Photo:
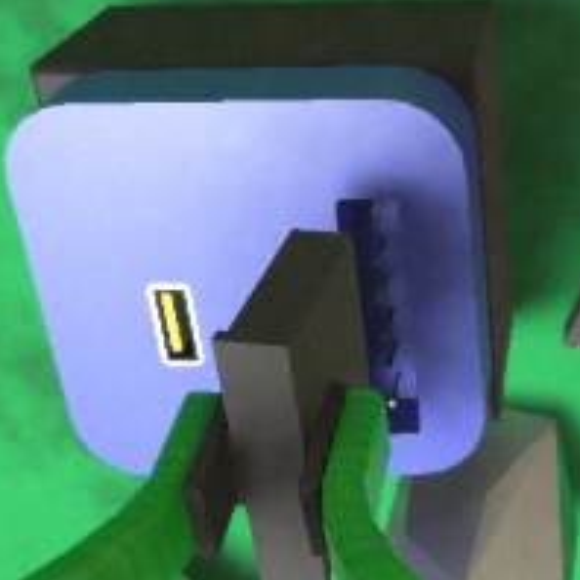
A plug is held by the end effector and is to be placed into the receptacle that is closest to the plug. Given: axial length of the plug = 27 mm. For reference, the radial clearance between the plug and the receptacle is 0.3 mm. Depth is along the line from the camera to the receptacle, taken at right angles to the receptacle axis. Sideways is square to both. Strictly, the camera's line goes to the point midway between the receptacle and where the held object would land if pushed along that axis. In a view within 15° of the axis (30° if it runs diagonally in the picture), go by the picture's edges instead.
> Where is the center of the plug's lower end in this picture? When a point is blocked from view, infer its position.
(337, 351)

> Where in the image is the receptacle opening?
(379, 322)

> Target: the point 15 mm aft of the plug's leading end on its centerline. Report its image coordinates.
(303, 418)

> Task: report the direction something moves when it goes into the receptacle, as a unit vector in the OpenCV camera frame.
[0.02, -0.51, 0.86]

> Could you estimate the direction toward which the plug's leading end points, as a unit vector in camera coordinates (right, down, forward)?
[0.14, -0.60, 0.79]

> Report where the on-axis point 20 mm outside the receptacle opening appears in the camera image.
(357, 392)

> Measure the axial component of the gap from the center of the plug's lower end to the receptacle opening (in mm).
13

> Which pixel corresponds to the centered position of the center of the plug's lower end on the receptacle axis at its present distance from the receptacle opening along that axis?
(365, 365)

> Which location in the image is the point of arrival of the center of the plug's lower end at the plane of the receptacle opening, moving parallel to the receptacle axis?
(353, 308)

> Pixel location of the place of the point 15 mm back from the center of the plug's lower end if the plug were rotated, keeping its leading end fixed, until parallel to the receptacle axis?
(316, 407)

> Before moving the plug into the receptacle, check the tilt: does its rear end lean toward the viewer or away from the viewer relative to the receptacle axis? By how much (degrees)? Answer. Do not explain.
9° away

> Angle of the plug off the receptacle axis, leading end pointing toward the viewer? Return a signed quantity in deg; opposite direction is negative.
9

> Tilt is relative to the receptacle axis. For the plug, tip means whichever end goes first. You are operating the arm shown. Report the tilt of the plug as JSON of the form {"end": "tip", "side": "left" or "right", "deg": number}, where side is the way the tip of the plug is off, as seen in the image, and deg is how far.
{"end": "tip", "side": "right", "deg": 4}

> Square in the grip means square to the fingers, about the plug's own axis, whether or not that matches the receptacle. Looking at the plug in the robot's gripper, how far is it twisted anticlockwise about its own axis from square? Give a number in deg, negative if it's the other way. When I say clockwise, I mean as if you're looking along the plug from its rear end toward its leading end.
-2

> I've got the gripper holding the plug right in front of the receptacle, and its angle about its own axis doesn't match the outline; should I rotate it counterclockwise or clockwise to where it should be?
Rotate it 2° counterclockwise.

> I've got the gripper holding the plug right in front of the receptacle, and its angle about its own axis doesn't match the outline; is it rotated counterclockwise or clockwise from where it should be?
It's rotated 2° clockwise from where it should be.

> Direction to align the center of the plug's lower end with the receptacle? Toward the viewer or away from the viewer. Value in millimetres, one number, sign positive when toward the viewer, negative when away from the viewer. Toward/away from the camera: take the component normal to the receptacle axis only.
-1

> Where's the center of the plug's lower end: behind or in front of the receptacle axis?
in front
